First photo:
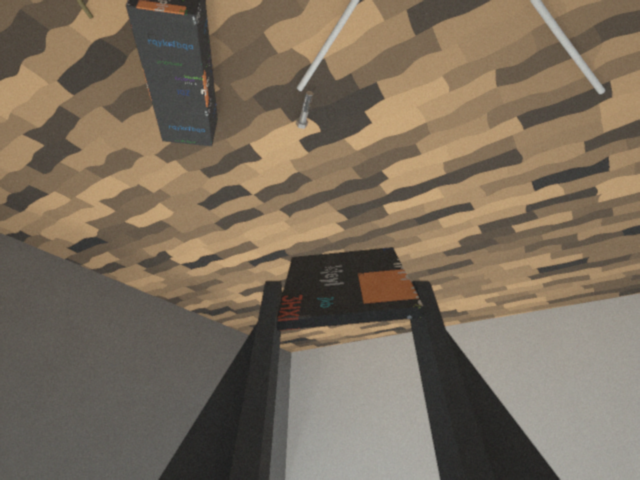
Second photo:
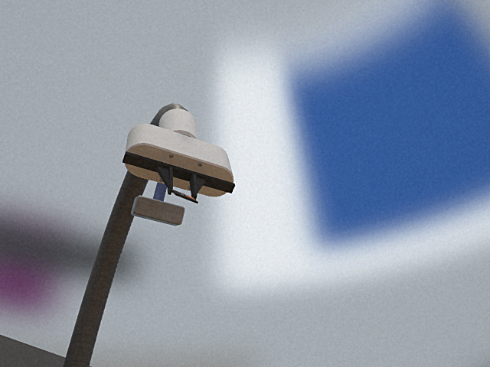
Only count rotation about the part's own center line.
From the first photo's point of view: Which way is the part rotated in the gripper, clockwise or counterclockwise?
Counterclockwise

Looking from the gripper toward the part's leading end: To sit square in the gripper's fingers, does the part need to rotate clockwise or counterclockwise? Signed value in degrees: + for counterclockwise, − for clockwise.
-6.3

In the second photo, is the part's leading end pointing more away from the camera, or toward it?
Toward
